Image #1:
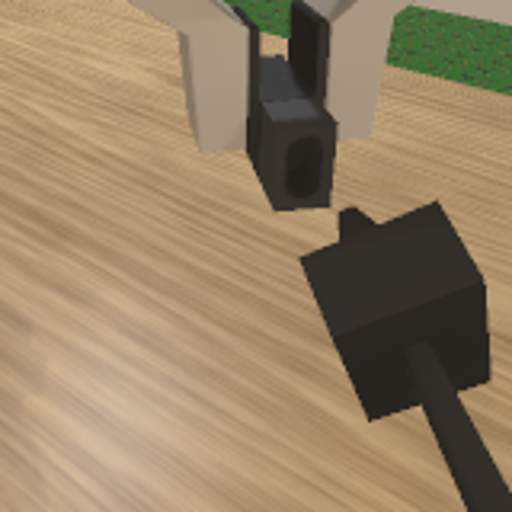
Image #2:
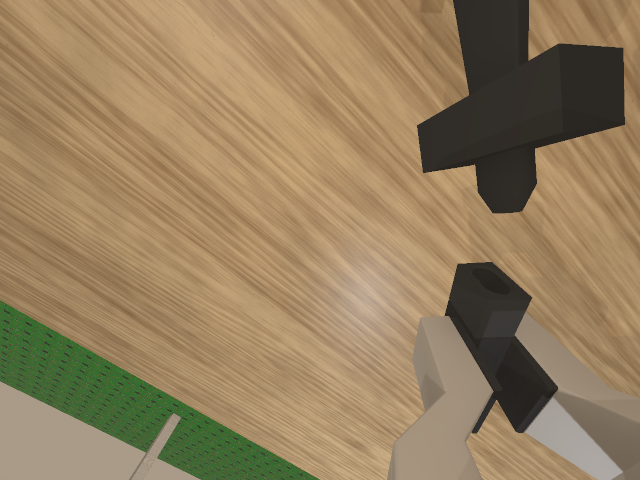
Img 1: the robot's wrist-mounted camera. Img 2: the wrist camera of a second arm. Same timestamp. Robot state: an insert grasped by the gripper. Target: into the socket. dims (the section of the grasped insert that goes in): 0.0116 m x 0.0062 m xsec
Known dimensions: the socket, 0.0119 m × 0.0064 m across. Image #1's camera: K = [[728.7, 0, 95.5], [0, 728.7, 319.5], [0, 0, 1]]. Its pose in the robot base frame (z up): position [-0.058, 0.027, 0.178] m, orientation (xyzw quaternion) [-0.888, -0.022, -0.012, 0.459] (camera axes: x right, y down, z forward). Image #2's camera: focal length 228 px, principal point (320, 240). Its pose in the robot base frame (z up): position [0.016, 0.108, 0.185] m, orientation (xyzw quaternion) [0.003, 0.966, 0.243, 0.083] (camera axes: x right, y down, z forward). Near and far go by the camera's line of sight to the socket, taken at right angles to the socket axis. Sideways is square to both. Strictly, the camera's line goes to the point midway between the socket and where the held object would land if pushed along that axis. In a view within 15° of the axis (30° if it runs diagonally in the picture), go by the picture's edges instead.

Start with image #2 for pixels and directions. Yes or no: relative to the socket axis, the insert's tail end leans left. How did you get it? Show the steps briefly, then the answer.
Tip at (507, 212)
30 mm back along its center line: (495, 79)
If it were straight, that would be at (559, 53)
The difference has a component of 62.0 px left
At about 6.55 px/mm, that's 62.0 / 6.55 = 9.5 mm
Its tail end leans asin(9.5 / 30) = 18° that way, so its tip points right
So: Yes
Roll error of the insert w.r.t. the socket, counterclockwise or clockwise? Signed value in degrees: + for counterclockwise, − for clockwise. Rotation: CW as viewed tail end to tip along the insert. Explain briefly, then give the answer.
Across its tip, its midline runs from (494, 212) to (521, 211)
Matched to the socket, that would run from (498, 211) to (516, 212)
So it's rolled about 23° counterclockwise
So: 23
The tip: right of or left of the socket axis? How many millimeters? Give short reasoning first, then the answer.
Tip at (507, 212), socket at (490, 278)
Gap along the axis ≈ 20.5 mm
Pushed straight in, it lands at (484, 279)
Its miss has a component of 5.5 px left
Scale that way ≈ 4.43 px/mm
Offset = 5.5 / 4.43 = 1.2 mm
So: 1.2 mm left
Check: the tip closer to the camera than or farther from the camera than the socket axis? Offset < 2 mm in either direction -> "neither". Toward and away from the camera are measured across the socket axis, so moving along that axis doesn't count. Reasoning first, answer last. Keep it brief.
Image #2: tip at (507, 212), socket at (490, 278)
Image #1: tip at (349, 218), socket at (304, 169)
Let g be the gap along the axis, d the offset away from image #2's camera, and s the offset to the right in image #2
s ≈ -1.2 mm
In image #2 it looks 16.4 mm out along the axis: 0.84 g + 0.54 d = 16.4
In image #1 it looks 1.8 mm across the axis (right is positive): -0.94 d - 0.34 s = 1.8
Solving: g = 20.5 mm, d = -1.5 mm
So: neither
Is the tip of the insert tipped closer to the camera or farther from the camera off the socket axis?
Closer
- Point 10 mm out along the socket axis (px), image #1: (319, 193)
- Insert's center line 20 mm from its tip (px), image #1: (399, 322)
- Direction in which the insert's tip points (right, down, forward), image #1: [-0.16, -0.81, 0.57]
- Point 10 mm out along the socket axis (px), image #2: (501, 248)
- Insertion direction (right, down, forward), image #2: [0.08, 0.88, 0.48]
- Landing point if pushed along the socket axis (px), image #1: (315, 166)
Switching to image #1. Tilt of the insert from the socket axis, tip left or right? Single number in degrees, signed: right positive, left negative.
-9
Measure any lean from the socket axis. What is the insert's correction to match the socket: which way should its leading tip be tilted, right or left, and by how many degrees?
Right, 9 degrees
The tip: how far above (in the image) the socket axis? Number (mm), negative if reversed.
0.6
